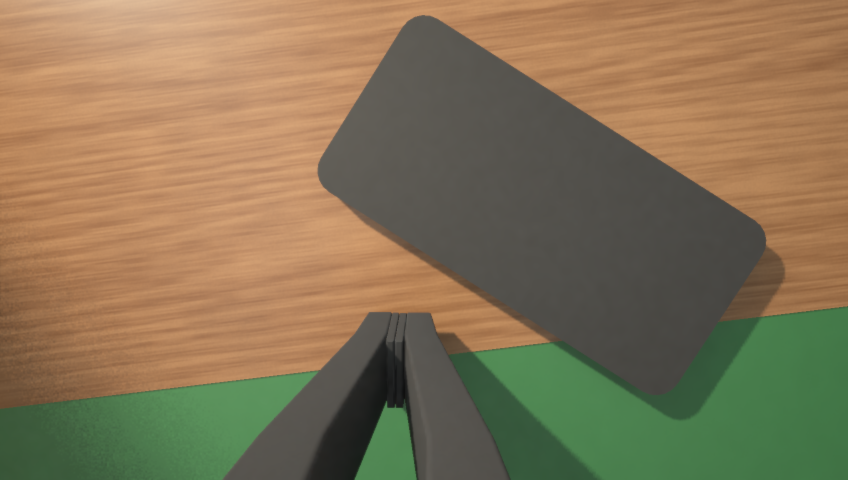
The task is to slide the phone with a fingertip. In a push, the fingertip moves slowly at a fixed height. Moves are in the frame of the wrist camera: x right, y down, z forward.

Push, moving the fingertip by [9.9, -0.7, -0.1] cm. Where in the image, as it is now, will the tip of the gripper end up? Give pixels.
[686, 324]

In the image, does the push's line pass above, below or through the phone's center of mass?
Below it

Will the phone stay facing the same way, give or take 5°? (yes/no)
no
